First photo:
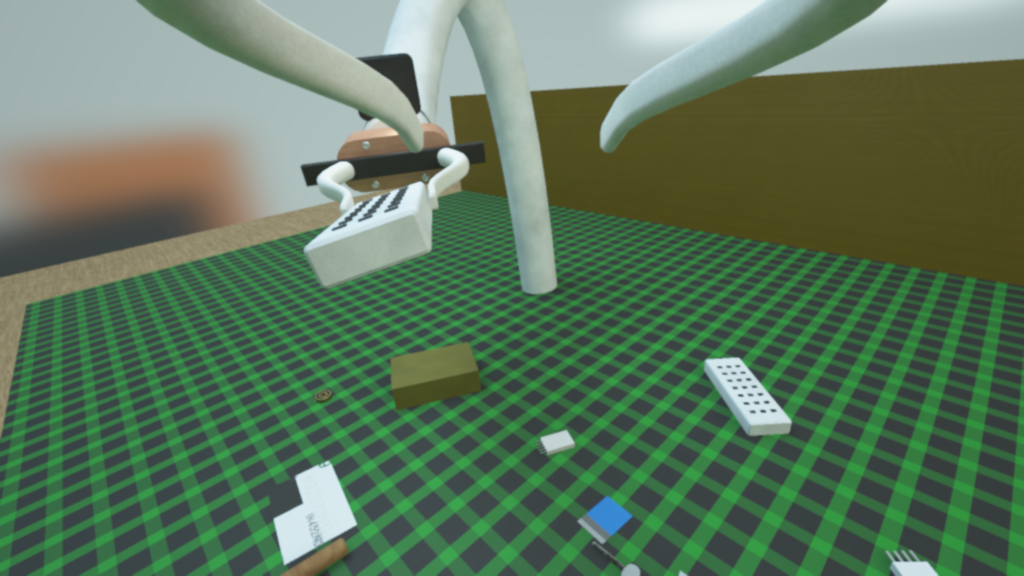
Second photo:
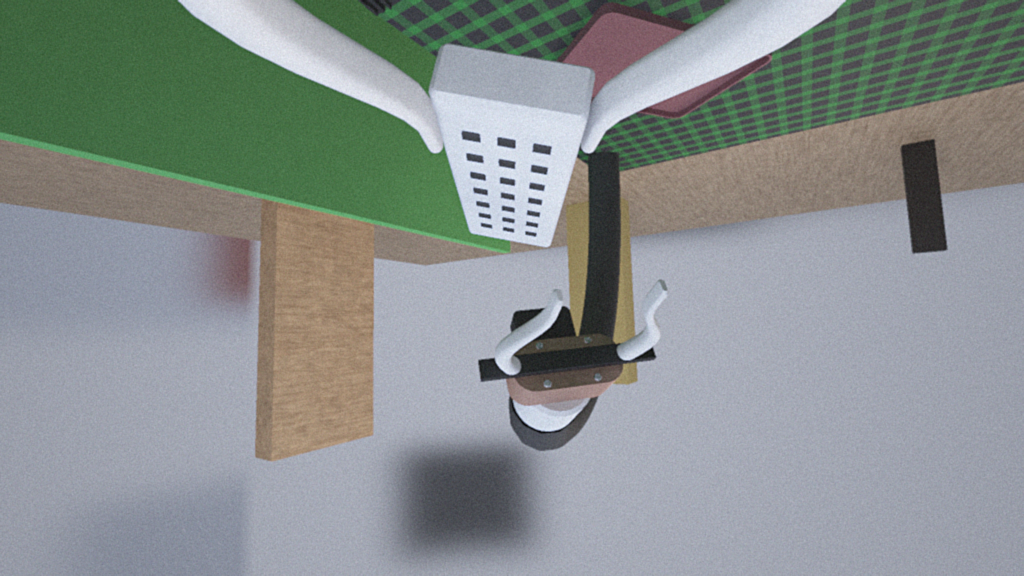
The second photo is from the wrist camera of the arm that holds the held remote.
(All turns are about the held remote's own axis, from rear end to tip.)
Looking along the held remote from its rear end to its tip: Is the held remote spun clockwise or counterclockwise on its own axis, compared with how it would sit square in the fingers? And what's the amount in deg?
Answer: Clockwise, 11°
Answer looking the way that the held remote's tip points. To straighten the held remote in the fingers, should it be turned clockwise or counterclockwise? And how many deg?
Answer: Counterclockwise, 11°
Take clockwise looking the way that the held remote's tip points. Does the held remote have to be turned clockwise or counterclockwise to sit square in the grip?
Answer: Counterclockwise
